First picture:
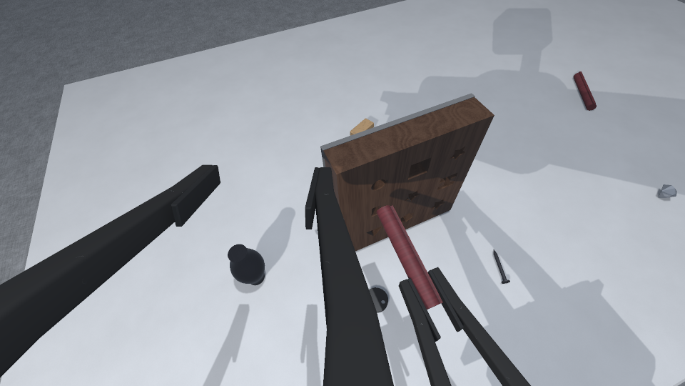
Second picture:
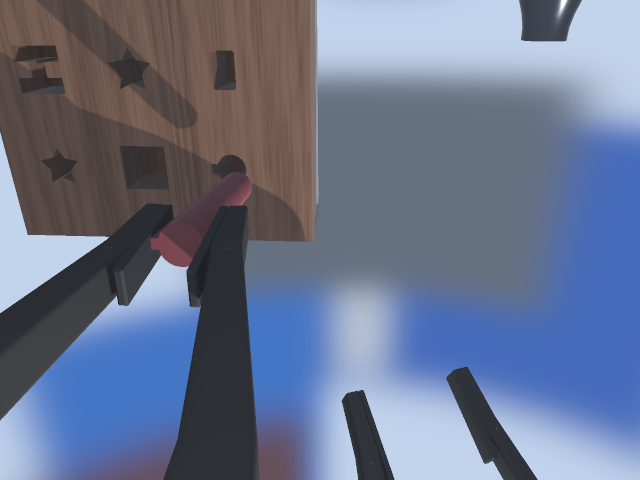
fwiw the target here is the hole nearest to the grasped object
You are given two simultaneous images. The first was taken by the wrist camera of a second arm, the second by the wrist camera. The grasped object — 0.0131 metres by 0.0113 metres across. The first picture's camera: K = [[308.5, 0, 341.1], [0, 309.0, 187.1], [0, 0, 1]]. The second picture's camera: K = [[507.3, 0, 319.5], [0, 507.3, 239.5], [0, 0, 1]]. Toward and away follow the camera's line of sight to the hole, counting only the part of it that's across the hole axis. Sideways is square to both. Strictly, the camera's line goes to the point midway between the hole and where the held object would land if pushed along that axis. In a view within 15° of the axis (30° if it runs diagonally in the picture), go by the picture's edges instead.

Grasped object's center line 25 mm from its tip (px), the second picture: [223, 201]
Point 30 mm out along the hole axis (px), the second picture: [212, 193]
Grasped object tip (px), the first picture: [383, 209]
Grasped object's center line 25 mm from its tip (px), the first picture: [398, 239]
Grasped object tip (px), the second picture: [237, 186]
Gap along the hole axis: 21.5 mm
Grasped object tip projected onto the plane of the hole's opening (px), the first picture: [370, 188]
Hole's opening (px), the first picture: [378, 185]
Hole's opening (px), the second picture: [231, 169]

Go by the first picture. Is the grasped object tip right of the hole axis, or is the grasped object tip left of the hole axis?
Left

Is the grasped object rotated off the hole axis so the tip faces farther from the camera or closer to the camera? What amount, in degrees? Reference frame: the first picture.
6° closer

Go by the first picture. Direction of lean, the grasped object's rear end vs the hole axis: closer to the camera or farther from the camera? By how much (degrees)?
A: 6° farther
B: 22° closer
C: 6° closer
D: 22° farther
A

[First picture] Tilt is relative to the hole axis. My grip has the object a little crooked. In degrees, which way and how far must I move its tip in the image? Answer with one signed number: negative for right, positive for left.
5°

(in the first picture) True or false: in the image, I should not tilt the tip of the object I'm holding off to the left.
False
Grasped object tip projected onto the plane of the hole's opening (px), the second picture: [248, 170]
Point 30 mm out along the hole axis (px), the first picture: [397, 215]
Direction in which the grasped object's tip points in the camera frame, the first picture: [-0.37, -0.82, 0.44]

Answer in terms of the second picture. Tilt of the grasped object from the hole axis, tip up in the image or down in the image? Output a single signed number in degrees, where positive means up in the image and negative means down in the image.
-7

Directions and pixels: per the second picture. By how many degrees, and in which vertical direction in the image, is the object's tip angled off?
7° down
